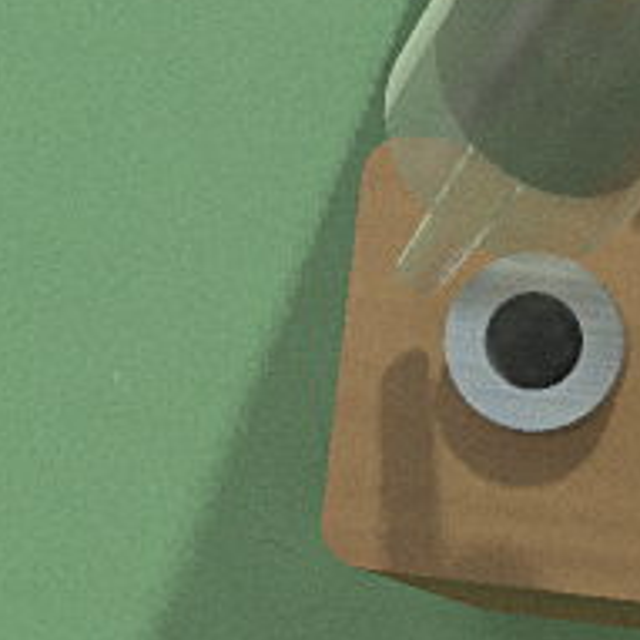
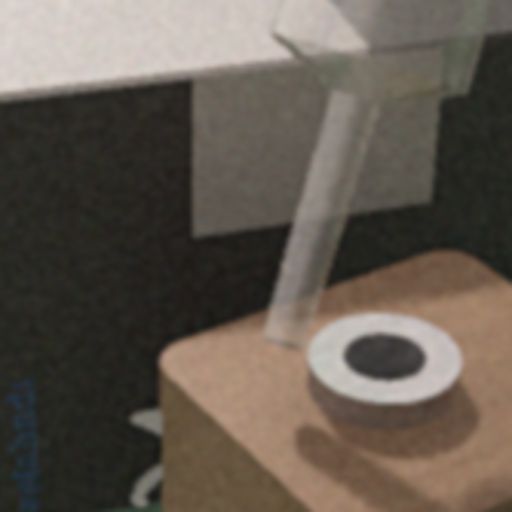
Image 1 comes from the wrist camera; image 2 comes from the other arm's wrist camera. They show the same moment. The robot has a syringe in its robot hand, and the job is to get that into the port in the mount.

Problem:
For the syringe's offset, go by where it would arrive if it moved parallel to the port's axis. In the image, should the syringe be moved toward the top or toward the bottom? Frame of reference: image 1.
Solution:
Bottom
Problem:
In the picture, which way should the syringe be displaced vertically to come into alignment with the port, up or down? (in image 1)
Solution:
Down
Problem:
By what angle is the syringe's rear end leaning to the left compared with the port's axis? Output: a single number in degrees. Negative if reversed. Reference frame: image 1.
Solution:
-30
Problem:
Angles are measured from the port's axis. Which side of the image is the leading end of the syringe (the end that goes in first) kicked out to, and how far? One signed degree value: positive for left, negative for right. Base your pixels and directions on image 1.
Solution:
30°
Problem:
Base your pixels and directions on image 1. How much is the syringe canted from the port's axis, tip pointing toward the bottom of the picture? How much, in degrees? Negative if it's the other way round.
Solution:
10
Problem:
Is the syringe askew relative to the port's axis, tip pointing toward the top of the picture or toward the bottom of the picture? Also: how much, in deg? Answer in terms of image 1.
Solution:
10 deg down
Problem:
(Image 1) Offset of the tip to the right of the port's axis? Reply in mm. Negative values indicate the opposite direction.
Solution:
-7.8
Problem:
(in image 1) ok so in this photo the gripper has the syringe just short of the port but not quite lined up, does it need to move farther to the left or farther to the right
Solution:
farther to the right
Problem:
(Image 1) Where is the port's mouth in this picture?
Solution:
(533,341)
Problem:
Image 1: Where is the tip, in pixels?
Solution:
(421,272)
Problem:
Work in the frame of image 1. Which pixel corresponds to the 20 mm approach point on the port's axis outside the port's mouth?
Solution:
(463,282)
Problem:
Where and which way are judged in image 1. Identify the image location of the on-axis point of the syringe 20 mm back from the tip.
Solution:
(497,166)
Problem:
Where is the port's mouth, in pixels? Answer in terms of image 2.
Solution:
(384,356)
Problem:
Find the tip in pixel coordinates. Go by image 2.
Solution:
(282,343)
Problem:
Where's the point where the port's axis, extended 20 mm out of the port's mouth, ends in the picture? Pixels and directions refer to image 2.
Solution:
(399,157)
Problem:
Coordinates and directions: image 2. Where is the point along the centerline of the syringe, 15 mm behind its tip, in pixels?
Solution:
(333,176)
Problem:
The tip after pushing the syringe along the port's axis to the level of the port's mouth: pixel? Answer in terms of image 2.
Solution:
(282,365)
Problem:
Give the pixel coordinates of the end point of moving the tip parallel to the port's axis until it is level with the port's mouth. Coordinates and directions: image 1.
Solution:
(429,279)
